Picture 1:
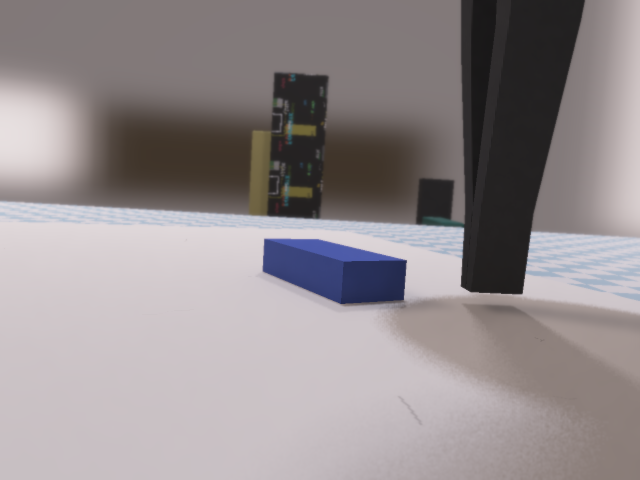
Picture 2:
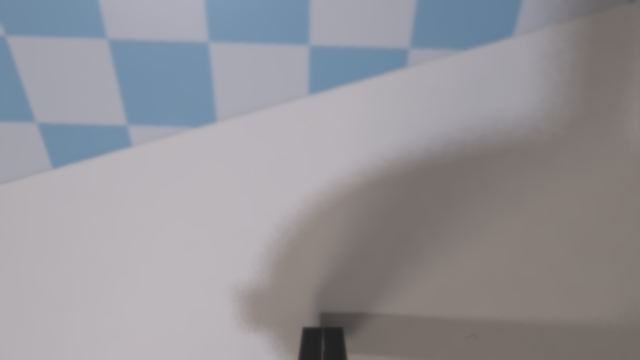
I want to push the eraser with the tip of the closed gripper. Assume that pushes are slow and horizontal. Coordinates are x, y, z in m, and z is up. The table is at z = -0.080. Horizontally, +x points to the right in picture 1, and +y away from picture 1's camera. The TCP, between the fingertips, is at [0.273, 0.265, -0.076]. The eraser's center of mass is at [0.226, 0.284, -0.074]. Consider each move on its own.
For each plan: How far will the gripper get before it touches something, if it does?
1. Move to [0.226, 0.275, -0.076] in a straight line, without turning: About 0.018 m
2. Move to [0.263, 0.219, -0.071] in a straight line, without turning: All the way
